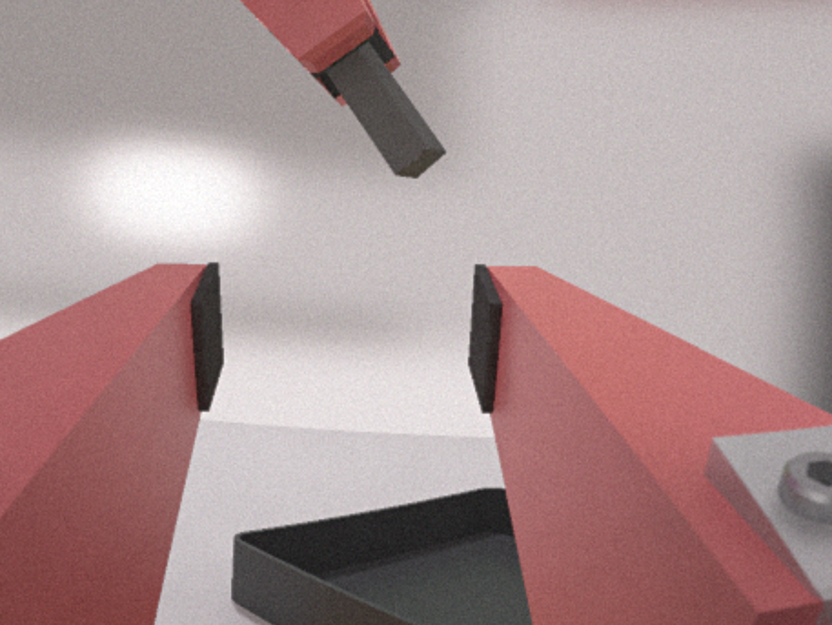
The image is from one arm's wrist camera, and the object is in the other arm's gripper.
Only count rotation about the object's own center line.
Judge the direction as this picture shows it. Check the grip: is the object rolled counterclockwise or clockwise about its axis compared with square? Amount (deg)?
Counterclockwise, 18°
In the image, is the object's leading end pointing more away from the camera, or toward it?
Toward
